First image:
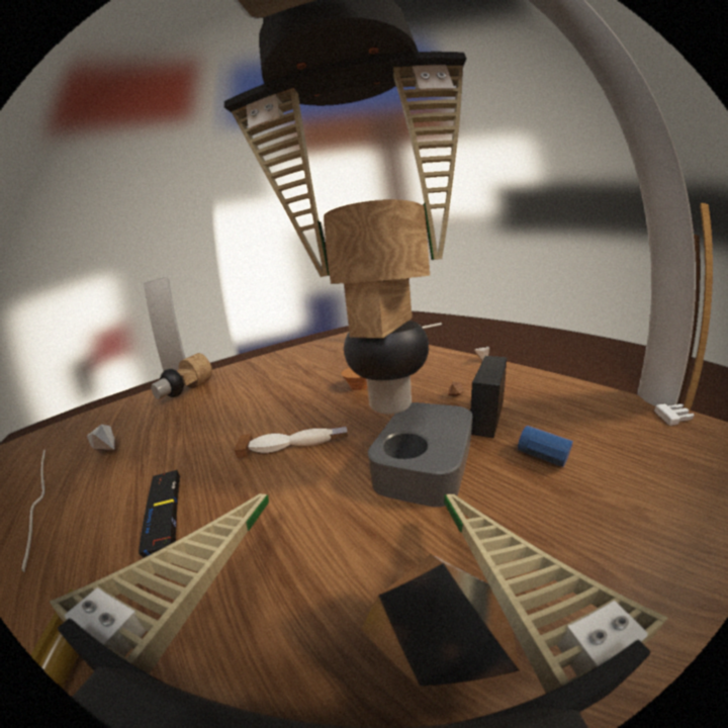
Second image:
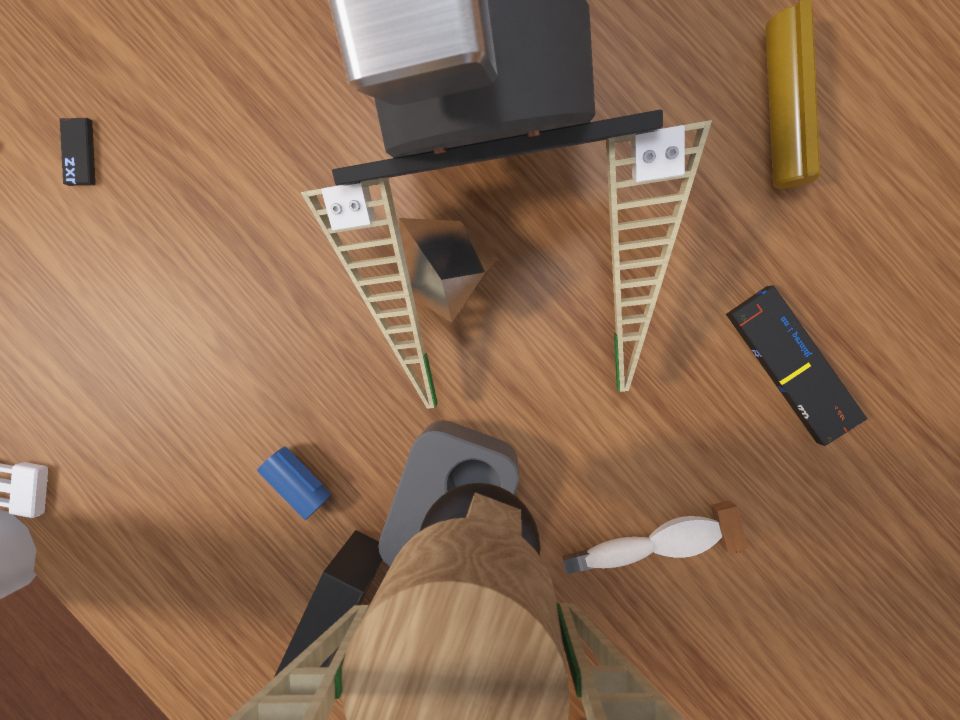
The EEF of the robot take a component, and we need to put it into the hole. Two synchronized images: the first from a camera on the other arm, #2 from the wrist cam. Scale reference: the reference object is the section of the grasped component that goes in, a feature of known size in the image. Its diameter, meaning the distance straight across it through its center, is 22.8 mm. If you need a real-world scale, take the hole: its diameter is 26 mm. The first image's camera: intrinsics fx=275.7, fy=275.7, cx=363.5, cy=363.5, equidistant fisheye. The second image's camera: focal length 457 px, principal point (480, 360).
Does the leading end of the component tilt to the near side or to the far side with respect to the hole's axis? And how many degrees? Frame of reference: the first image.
far side, 1°
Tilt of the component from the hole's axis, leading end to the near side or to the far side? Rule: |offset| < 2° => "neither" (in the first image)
neither
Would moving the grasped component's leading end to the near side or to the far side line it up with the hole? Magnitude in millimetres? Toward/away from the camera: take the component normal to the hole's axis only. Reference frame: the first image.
near side, 1 mm
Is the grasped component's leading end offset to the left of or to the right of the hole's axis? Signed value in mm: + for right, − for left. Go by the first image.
-7
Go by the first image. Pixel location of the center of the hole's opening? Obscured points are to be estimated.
(405, 444)
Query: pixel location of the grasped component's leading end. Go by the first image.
(390, 403)
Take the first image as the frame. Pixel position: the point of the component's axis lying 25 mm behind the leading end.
(387, 360)
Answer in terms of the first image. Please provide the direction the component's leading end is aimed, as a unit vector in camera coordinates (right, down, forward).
[0.10, 0.94, 0.33]
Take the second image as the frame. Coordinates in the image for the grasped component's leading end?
(484, 510)
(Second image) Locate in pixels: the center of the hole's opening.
(473, 486)
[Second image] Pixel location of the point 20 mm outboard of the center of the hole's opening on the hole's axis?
(469, 502)
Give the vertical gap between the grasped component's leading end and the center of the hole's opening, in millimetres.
27 mm
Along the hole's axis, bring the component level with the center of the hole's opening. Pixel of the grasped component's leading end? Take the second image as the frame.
(488, 487)
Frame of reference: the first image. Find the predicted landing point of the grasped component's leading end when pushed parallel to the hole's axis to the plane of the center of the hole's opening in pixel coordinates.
(393, 444)
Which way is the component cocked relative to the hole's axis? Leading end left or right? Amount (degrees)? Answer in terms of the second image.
right, 1°
